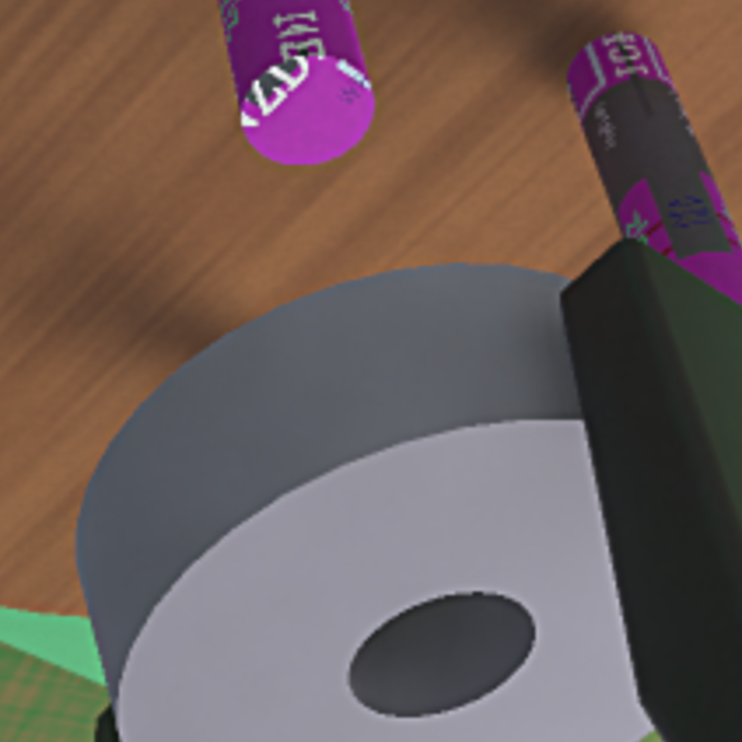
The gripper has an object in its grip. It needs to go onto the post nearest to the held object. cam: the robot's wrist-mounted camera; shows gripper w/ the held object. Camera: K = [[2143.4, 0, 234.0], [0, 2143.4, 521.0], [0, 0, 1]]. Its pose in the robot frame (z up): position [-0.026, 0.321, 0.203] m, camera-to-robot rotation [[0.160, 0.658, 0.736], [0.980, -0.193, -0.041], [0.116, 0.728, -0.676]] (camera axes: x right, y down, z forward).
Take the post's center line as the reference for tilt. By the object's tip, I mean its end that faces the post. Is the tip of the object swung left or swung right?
It's swung left.
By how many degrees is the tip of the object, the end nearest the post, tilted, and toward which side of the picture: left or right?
6.7° to the left
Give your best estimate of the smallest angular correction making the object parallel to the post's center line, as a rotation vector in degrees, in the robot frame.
[7, -3, 0]
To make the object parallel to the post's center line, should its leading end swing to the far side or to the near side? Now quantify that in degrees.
far side, 3.1°
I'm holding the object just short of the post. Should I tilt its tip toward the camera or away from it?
Away from the camera.
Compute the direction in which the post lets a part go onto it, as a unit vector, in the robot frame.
[0.00, 0.00, -1.00]
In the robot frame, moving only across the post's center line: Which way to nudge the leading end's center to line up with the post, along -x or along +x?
-x
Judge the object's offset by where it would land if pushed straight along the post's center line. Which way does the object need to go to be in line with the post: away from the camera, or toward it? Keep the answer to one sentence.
It needs to go toward the camera.
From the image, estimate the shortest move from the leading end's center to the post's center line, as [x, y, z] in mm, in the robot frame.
[-5.6, 0.7, 0.0]
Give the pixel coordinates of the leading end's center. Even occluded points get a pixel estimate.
(380, 498)
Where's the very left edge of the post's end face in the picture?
(243, 127)
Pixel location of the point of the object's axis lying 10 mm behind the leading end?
(430, 625)
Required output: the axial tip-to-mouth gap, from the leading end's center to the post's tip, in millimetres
31.2 mm
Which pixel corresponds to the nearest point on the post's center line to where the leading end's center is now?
(382, 432)
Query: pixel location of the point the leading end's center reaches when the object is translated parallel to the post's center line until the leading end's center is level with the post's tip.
(308, 177)
